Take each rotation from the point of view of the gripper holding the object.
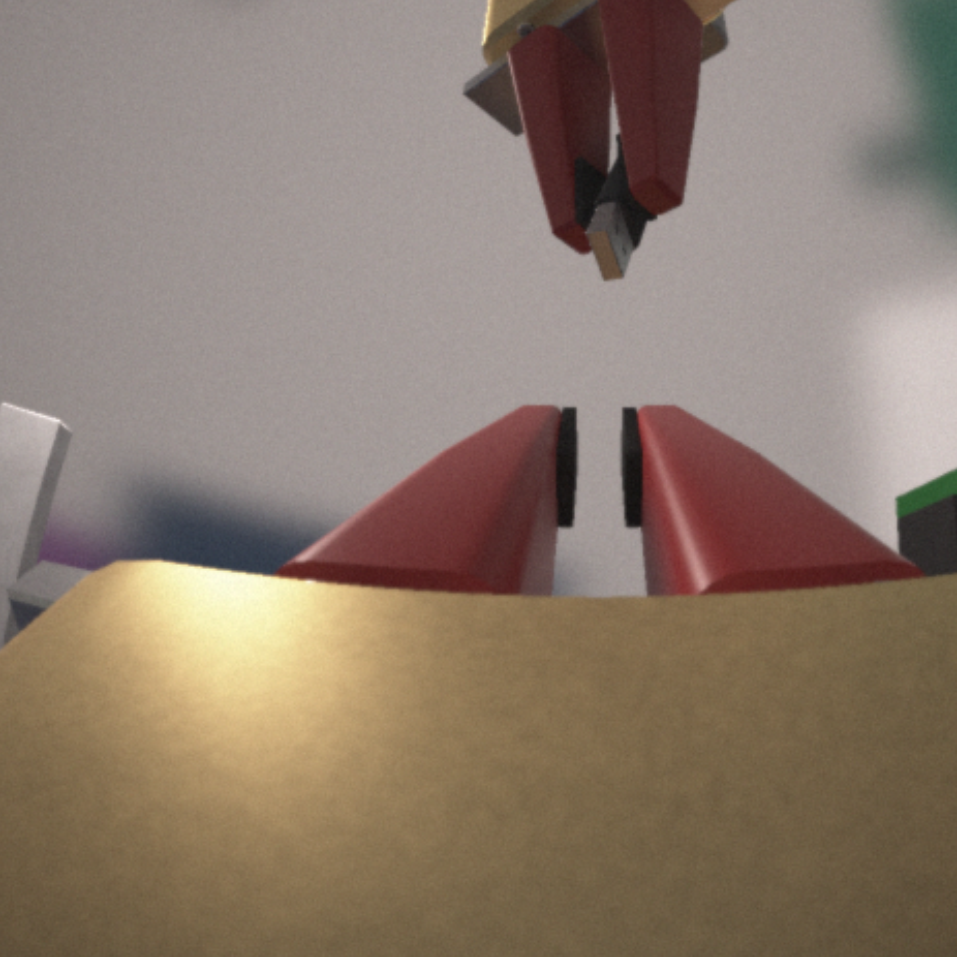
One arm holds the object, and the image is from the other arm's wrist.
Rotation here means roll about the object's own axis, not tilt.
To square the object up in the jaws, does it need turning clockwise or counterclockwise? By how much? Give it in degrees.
18° clockwise
